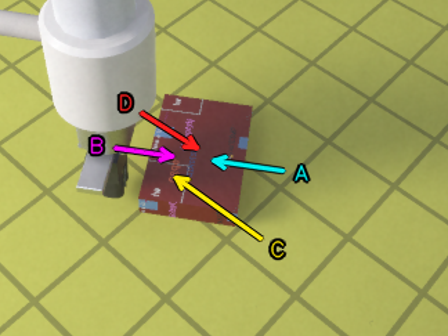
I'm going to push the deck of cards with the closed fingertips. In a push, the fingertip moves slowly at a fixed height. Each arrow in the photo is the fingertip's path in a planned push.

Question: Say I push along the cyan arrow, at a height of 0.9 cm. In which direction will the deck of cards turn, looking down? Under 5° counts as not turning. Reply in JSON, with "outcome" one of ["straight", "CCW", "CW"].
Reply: {"outcome": "straight"}
